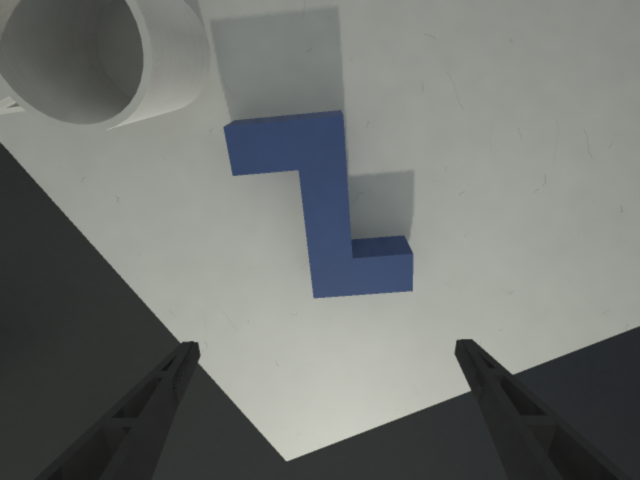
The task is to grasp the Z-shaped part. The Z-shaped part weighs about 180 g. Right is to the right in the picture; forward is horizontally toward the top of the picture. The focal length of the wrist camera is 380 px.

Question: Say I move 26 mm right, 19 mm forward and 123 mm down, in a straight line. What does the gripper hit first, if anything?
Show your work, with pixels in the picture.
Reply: Path of the gripper's tip: (326, 347) to (364, 198)
Height above the table: 148 mm to 25 mm
Nothing is in the way.
Answer: Nothing

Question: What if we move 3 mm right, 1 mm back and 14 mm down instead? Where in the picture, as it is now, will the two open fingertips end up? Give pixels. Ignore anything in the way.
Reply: (217, 327) and (451, 325)

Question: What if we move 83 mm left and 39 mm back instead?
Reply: (18, 419) and (246, 418)

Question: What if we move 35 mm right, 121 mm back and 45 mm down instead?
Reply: (302, 453) and (460, 452)

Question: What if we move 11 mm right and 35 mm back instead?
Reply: (235, 413) and (467, 412)
